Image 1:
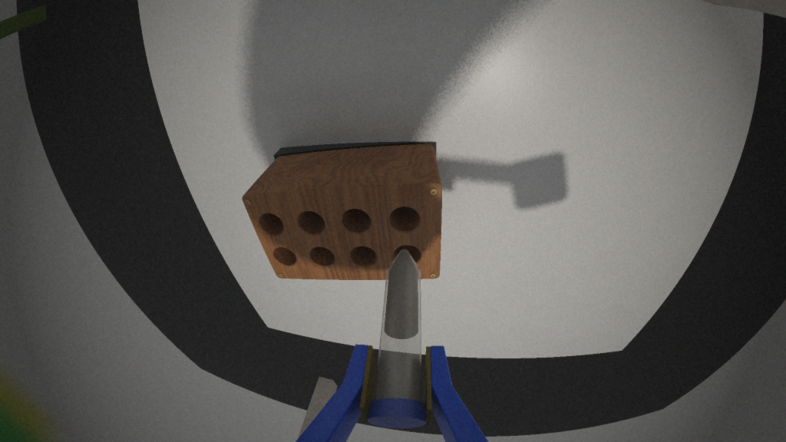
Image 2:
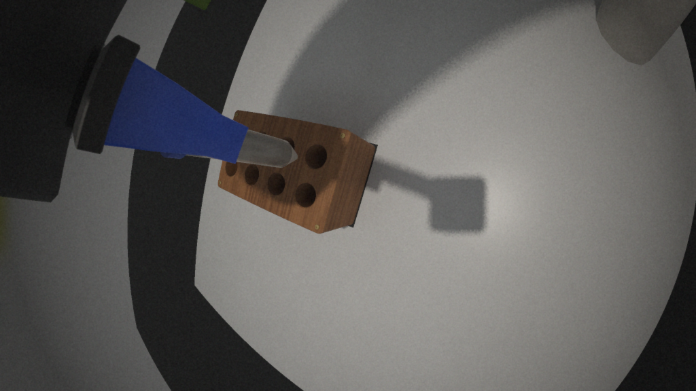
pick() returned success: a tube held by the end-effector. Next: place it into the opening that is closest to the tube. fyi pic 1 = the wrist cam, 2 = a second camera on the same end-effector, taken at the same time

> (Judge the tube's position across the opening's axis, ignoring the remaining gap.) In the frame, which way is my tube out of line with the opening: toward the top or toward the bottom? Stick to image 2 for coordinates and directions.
bottom
